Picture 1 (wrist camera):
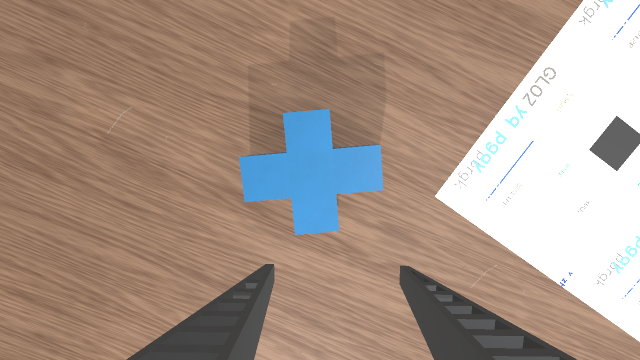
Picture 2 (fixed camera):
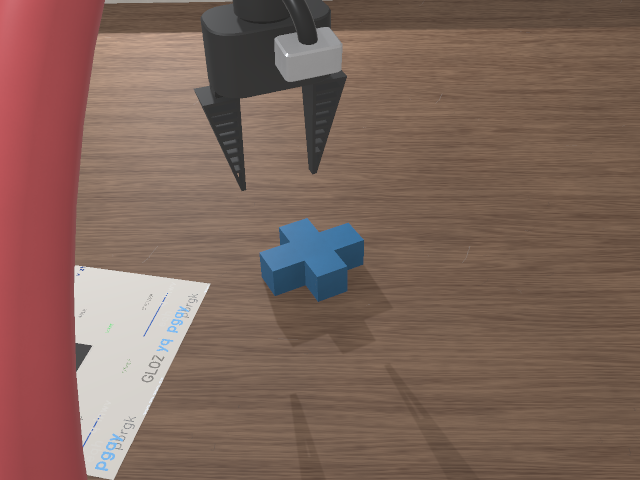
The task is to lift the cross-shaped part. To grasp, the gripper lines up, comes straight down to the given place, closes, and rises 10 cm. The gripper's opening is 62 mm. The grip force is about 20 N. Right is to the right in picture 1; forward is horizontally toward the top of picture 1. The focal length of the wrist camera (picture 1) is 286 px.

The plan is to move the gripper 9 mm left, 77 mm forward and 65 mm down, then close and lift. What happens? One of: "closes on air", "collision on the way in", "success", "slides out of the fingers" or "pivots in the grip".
success

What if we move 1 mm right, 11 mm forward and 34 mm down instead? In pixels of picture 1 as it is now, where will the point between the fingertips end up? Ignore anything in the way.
[335, 230]

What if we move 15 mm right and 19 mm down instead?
[361, 258]

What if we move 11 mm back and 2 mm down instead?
[336, 292]
